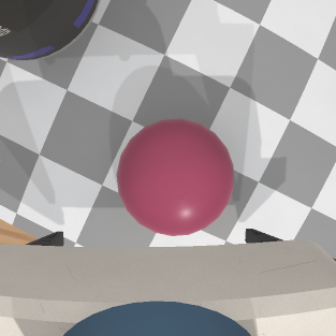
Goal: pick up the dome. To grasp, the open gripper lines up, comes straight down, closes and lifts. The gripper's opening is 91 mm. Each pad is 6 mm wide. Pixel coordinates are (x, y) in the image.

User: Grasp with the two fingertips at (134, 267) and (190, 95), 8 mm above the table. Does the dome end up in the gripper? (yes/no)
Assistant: yes
